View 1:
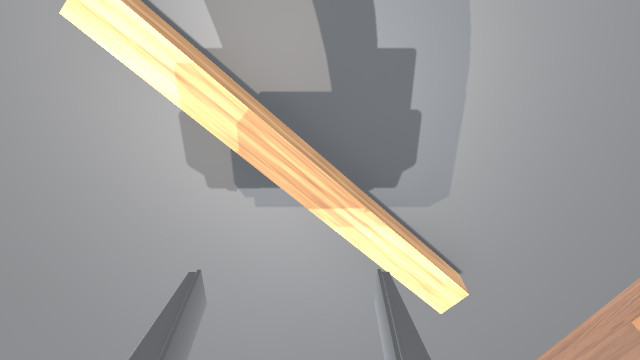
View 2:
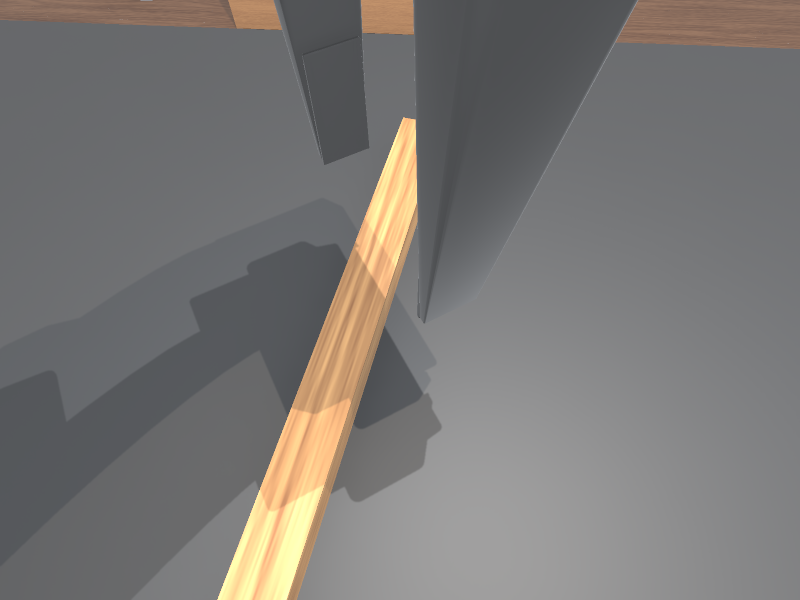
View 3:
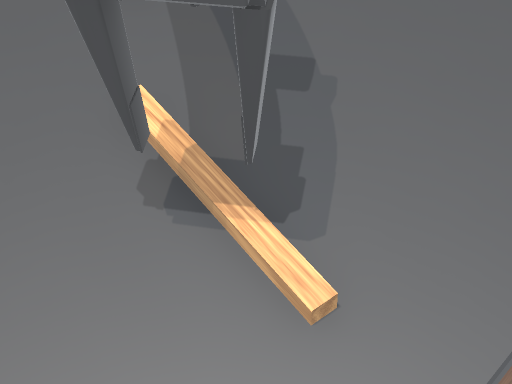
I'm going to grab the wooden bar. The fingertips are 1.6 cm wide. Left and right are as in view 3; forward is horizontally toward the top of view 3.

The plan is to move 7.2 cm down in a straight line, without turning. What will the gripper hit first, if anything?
The wooden bar
